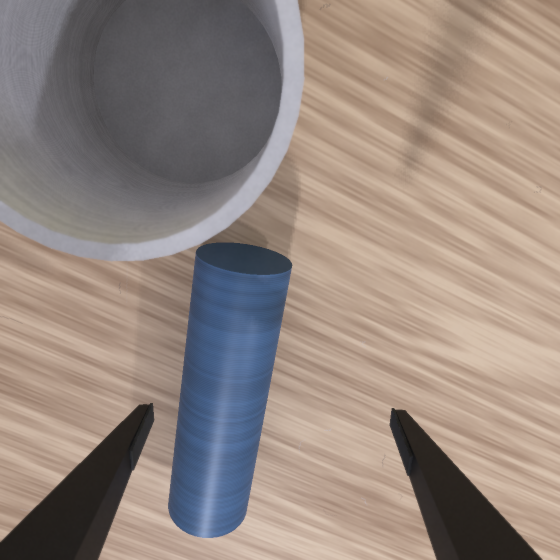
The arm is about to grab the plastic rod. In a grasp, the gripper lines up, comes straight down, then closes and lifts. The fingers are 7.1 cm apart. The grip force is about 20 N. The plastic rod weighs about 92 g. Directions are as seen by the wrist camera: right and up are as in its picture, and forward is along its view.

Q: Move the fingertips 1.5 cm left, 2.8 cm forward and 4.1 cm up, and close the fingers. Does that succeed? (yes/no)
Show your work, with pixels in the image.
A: Open fingertips: (132, 276) and (330, 280)
Their height above the table: 1.5 cm
Way in: clear.
The fingers overlap it by 1.8 cm from their tips.
Width at the pads: 3.3 cm
Once gripped, the pads press on it about 5° from head-on.
Weight: about 92 g
Center of mass: (224, 393), 4.8 cm horizontally from the middle of where it's gripped
The pads can hold that.
Answer: yes

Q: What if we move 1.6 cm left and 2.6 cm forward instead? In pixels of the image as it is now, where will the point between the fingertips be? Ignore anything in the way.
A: (229, 392)

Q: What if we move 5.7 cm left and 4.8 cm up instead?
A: (81, 252)

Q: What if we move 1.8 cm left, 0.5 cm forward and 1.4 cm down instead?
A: (214, 453)

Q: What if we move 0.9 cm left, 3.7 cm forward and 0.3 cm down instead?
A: (249, 395)

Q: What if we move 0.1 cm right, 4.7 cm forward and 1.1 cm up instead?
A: (277, 353)

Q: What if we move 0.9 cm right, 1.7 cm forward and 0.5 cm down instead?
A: (298, 413)
